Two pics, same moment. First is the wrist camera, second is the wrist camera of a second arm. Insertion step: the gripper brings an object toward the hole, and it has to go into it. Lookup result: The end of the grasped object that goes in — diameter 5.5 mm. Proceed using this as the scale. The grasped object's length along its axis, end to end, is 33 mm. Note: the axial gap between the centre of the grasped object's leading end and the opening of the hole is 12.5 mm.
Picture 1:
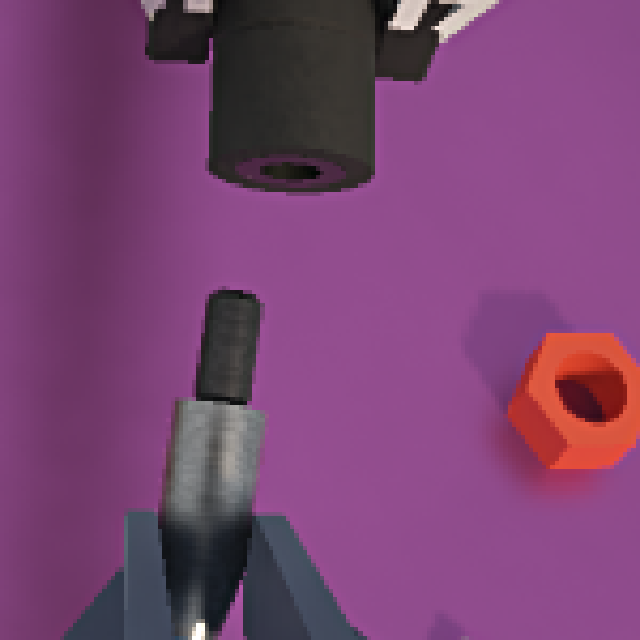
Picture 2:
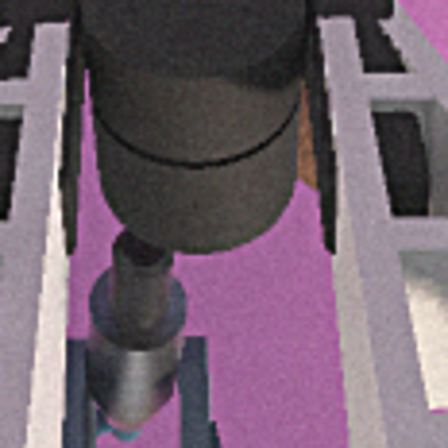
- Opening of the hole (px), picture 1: [291, 171]
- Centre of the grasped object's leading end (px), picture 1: [236, 293]
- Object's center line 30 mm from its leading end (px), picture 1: [191, 606]
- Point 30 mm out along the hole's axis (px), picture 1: [278, 480]
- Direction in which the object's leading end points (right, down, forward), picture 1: [0.14, -0.99, -0.01]
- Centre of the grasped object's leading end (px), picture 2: [143, 246]
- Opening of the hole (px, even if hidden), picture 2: [196, 166]
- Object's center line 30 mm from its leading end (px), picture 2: [129, 391]
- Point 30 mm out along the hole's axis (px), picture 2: [202, 342]
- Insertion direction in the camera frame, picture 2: [-0.07, -0.70, -0.71]
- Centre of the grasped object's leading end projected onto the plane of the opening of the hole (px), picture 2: [137, 166]
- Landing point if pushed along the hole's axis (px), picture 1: [241, 167]
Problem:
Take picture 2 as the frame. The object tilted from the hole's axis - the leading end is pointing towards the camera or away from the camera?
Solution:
Towards
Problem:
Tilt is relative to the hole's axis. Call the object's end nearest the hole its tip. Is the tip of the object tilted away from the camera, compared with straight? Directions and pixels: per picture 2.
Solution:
No
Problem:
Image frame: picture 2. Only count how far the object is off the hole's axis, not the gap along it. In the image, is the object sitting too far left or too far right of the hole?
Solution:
Left
